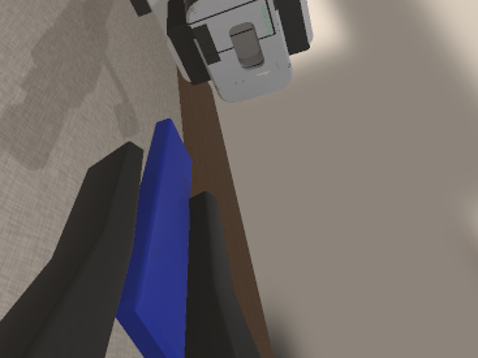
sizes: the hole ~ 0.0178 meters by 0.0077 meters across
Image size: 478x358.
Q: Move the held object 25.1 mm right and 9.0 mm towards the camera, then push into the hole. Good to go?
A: Not yet. Tilt the held object's tail end 2° right and 14° away from the camera, pivoting on its tip. Then make that move, and guide it straight in.
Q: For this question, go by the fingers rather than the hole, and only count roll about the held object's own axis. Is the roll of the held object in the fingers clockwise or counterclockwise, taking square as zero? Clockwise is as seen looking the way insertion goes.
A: clockwise
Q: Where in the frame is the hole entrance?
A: x=247, y=47
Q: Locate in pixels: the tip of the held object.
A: x=174, y=140
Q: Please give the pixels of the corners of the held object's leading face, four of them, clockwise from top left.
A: x=159, y=122, x=169, y=119, x=189, y=158, x=179, y=161
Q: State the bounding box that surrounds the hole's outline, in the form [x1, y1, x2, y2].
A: [228, 22, 264, 70]
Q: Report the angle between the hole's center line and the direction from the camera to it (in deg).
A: 35
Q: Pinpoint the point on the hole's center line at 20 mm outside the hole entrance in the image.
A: x=265, y=91
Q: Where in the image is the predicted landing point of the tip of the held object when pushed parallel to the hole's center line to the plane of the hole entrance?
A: x=174, y=82
